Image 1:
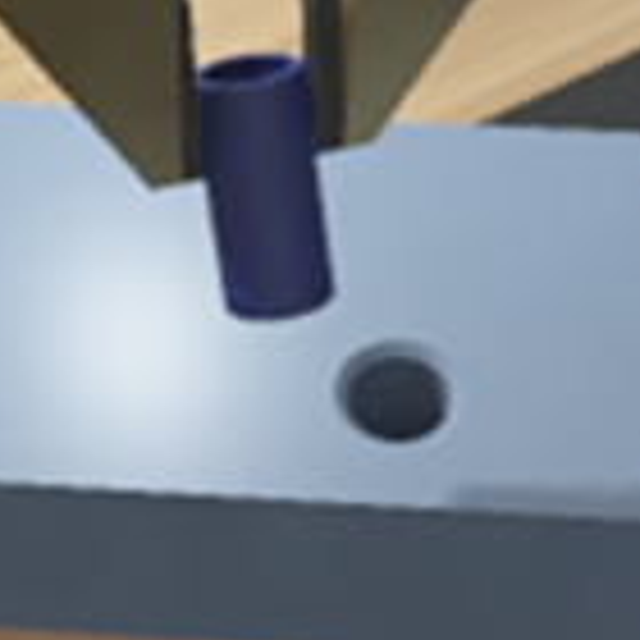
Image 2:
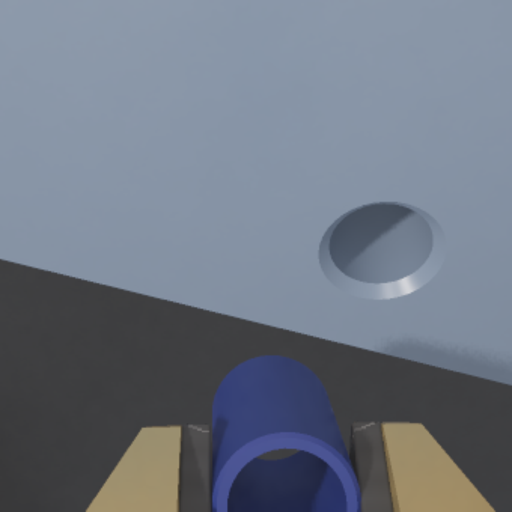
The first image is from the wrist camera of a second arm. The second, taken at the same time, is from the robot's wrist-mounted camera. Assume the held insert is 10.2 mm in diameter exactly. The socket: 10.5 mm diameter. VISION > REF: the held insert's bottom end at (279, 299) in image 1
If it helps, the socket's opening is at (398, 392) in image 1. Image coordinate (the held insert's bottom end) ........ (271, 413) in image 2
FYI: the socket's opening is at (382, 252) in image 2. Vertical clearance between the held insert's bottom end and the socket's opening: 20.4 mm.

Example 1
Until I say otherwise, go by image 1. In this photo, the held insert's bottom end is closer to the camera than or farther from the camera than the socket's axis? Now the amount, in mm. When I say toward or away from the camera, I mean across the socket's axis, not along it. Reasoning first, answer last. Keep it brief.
Image 1: leading end at (279, 299), socket at (398, 392)
Image 2: leading end at (271, 413), socket at (382, 252)
Let g be the gap along the axis, d the offset away from image 1's camera, and s the offset to the right in image 1
s ≈ -11.2 mm
In image 1 it looks 8.0 mm out along the axis: 0.57 g + 0.82 d + 0.04 s = 8.0
In image 2 it looks 12.2 mm out along the axis: 0.66 g - 0.67 d + 0.34 s = 12.2
Solving: g = 20.4 mm, d = -3.8 mm
So: 3.8 mm closer
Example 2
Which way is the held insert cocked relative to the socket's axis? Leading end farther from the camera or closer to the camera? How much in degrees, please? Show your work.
If it were straight, the held insert would be seen about 37° from end-on
It's seen about 68° from end-on
Its back end leans 68 - 37 = 31° farther from the camera, so its leading end points closer to the camera
So: 31° closer
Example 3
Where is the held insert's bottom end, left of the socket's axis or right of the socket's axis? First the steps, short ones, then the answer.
Leading end at (279, 299), socket at (398, 392)
Gap along the axis ≈ 20.4 mm
Pushed straight in, it lands at (284, 424)
Its miss has a component of 114.6 px left
Scale that way ≈ 10.22 px/mm
Offset = 114.6 / 10.22 = 11.2 mm
So: Left
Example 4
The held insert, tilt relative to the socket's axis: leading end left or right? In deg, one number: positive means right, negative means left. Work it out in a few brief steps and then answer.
Leading end at (279, 299)
20 mm back along its center line: (248, 88)
If it were straight, that would be at (275, 154)
The difference has a component of 30.3 px left
At about 11.75 px/mm, that's 30.3 / 11.75 = 2.6 mm
Its back end leans asin(2.6 / 20) = 7° that way, so its leading end points right
So: +7
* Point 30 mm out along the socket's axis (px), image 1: (406, 198)
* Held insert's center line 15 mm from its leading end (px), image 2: (281, 473)
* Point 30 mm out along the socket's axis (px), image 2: (425, 497)
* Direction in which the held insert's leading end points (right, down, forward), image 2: [0.00, -0.07, 1.00]
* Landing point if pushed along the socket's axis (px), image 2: (263, 258)
